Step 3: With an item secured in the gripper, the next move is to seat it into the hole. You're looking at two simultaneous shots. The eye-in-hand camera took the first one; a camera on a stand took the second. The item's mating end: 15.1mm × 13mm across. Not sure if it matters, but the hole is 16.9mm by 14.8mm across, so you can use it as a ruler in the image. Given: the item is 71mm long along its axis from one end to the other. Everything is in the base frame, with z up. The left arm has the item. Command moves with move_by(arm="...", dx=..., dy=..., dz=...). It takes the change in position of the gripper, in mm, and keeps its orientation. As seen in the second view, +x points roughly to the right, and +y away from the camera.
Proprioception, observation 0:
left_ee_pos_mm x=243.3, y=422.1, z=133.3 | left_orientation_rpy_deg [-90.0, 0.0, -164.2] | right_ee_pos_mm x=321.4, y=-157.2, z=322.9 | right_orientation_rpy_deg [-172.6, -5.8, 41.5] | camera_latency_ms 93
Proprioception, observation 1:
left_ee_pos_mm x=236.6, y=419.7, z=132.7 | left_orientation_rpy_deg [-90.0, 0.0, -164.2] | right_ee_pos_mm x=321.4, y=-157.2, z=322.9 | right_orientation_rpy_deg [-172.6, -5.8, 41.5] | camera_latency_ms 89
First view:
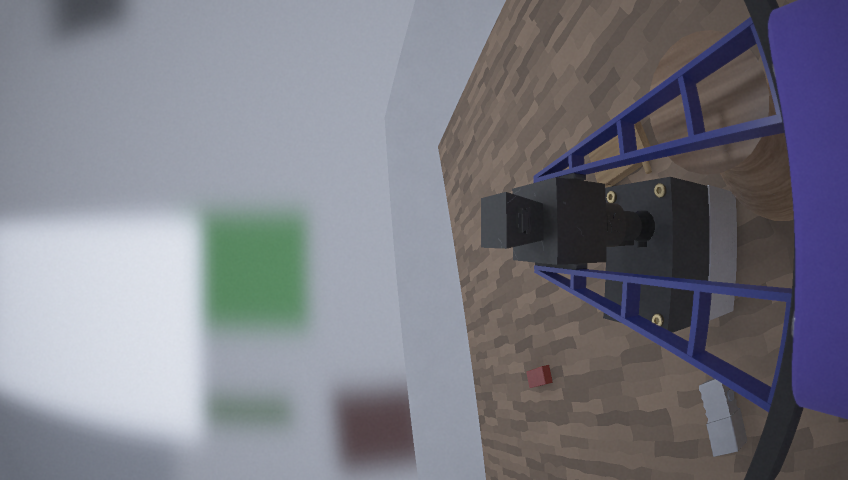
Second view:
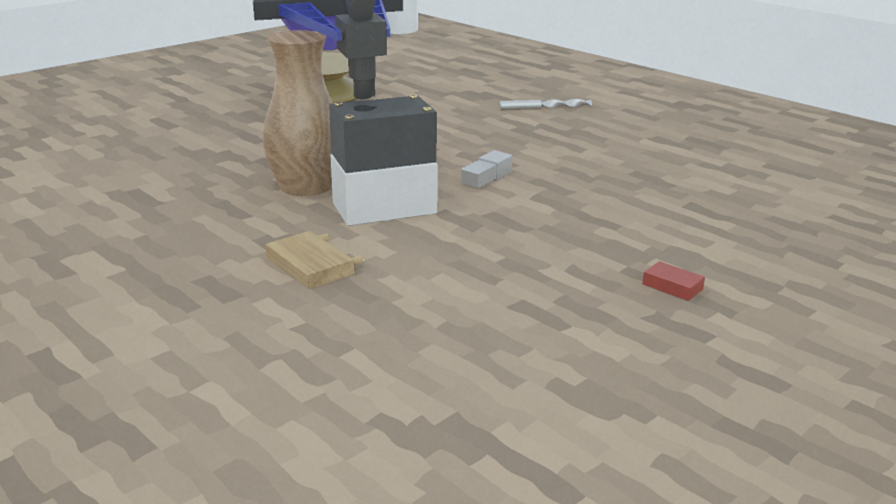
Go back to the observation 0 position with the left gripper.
move_by(arm="left", dx=6.7, dy=2.4, dz=0.6)
